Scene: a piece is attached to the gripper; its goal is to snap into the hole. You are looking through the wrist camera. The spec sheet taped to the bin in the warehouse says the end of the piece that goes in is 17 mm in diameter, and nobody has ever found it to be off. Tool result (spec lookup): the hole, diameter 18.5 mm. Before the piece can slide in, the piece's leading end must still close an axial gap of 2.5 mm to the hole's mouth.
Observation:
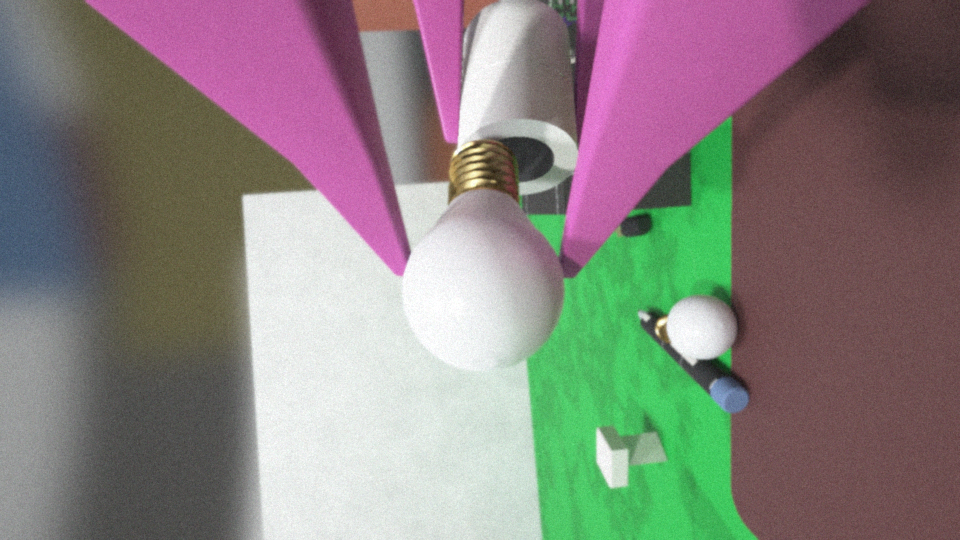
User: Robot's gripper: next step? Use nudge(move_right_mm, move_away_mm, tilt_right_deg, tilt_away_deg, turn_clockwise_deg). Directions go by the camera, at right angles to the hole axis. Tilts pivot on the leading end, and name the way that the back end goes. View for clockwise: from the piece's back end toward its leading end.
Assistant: nudge(8.4, 2.0, -1, 10, 0)

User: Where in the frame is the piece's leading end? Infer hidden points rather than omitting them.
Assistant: (483, 164)

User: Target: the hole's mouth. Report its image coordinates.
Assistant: (517, 161)

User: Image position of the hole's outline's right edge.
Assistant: (554, 161)

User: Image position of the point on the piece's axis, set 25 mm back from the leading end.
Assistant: (483, 243)

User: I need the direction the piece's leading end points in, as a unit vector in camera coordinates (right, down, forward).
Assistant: [-0.01, -0.82, 0.58]

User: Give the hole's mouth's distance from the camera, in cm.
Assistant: 12.7 cm

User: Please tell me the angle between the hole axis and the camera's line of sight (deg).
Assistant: 52

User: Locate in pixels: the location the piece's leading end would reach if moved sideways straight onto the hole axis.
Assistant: (517, 169)

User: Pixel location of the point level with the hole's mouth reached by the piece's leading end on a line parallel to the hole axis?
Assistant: (484, 156)
